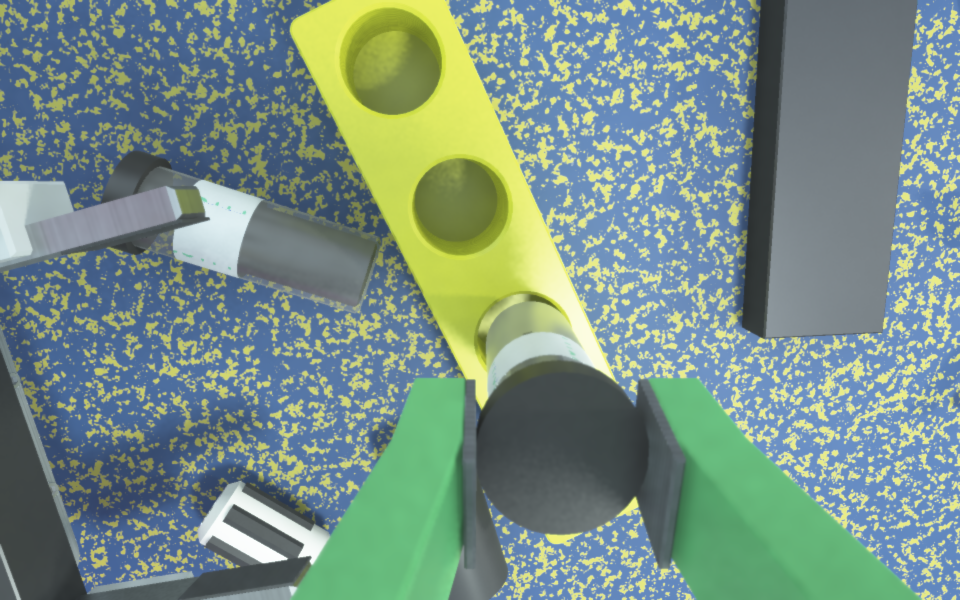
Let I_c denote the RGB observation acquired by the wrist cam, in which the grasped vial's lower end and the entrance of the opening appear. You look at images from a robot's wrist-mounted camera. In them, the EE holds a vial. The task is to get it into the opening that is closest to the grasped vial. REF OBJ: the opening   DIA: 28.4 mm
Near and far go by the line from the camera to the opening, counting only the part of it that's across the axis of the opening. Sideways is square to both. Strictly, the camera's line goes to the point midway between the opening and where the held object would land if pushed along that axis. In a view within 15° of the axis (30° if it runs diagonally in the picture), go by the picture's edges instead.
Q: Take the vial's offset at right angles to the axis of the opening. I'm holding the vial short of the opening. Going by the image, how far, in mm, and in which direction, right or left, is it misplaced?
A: 1.1 mm, right

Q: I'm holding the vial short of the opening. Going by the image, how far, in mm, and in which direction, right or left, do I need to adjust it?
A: 1.1 mm, left

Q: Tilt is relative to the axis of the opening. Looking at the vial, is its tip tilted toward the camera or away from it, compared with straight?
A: away

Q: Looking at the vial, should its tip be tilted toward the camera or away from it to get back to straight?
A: toward

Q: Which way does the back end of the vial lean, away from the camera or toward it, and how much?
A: Toward the camera, 2.9 degrees.

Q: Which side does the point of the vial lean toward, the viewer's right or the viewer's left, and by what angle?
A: The viewer's right, 3.2°
